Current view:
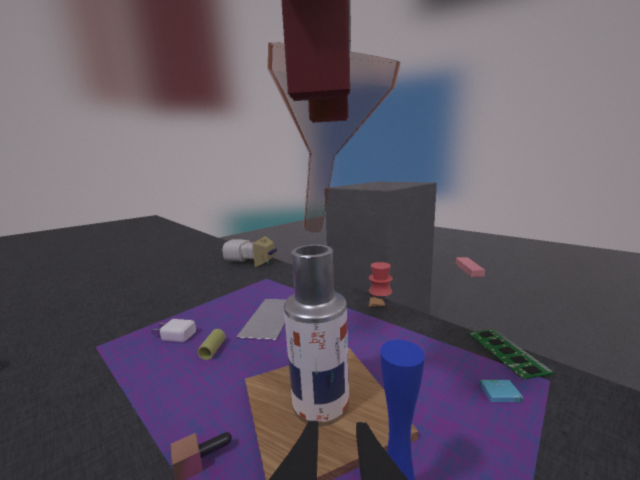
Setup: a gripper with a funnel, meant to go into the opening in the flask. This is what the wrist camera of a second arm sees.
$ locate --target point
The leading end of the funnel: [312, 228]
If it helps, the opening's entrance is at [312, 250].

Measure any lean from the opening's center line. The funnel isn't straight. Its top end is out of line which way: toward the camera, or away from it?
toward
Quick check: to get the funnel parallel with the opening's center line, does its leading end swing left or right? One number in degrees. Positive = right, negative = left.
+9
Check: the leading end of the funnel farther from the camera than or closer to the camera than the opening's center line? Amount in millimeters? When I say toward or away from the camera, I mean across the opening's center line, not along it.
Unclear from this view: somewhere between 9 mm closer and 1 mm farther. A closer look or another angle would help.
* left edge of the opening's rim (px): [296, 251]
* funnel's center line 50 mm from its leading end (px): [322, 148]
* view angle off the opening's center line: 73°
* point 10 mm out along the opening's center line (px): [311, 235]
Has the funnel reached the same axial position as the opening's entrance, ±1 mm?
no
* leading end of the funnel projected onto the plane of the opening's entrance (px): [314, 252]
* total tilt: 18°
